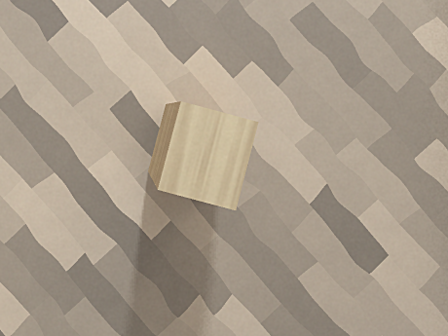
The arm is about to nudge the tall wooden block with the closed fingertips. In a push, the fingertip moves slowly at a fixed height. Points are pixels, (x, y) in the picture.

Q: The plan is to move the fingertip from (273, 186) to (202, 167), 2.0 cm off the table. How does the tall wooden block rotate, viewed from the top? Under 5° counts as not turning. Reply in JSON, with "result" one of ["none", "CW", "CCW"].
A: {"result": "CW"}
